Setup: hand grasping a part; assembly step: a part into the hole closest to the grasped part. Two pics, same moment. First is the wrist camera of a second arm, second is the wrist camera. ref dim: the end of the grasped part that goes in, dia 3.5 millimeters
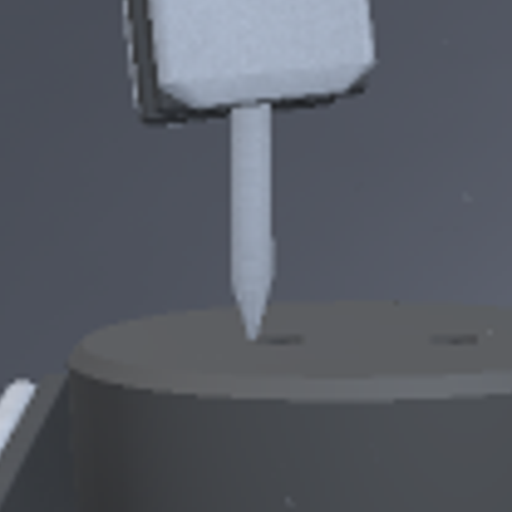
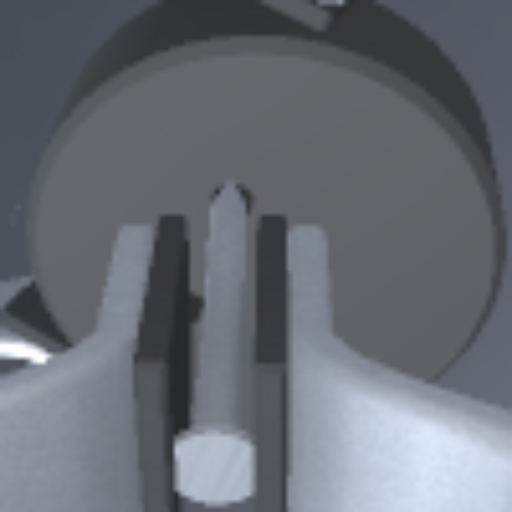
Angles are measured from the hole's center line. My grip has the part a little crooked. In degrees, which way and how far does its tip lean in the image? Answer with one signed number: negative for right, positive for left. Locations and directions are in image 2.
3°
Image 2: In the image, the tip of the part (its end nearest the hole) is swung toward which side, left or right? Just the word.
left
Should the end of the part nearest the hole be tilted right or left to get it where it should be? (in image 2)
right
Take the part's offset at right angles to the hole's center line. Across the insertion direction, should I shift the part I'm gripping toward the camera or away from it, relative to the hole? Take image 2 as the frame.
I should shift it away from the camera.
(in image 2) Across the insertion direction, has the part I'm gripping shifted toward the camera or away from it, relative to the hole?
It has shifted toward the camera.
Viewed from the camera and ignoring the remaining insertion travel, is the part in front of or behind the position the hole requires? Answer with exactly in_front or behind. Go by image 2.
in_front
